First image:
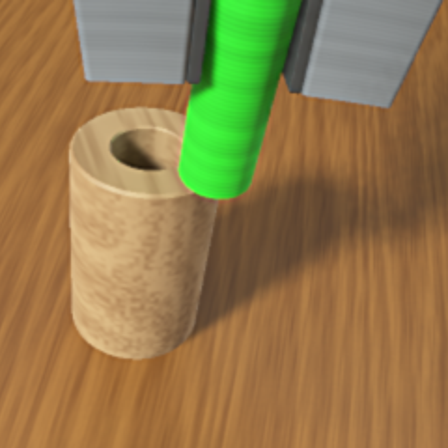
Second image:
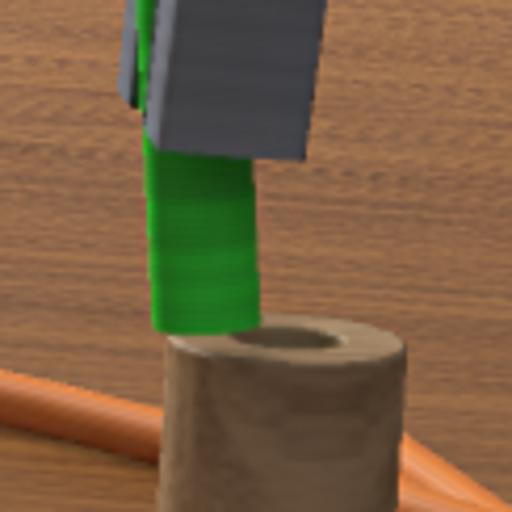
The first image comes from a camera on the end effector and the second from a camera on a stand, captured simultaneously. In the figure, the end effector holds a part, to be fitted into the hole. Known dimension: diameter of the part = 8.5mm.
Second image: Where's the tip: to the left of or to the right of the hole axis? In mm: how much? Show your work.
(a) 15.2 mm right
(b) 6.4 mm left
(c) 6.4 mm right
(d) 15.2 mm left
Tip at [207, 324], hole at [287, 337]
Gap along the axis ≈ 2.4 mm
Pushed straight in, it lands at [205, 354]
Its miss has a component of 81.5 px left
Scale that way ≈ 12.67 px/mm
Offset = 81.5 / 12.67 = 6.4 mm
Answer: b

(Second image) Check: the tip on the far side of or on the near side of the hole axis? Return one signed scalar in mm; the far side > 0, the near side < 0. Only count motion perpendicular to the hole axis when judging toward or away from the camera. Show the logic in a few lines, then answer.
The second image: tip at [207, 324], hole at [287, 337]
The first image: tip at [215, 172], hole at [148, 147]
Let g be the gap along the axis, d the offset away from the second image's camera, and s the offset to the right in the second image
s ≈ -6.4 mm
In the second image it looks 0.6 mm out along the axis: 0.98 g + 0.21 d = 0.6
In the first image it looks 7.9 mm across the axis (right is positive): -1.0 d + 0.06 s = 7.9
Solving: g = 2.4 mm, d = -8.3 mm
Answer: -8.3

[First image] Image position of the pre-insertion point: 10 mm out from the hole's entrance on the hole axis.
[154, 81]

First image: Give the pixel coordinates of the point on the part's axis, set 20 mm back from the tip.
[245, 35]

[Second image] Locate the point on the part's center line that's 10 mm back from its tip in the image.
[200, 197]

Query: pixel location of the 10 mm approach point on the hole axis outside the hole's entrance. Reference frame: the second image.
[295, 213]

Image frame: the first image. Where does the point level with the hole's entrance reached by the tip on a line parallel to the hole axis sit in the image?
[212, 188]
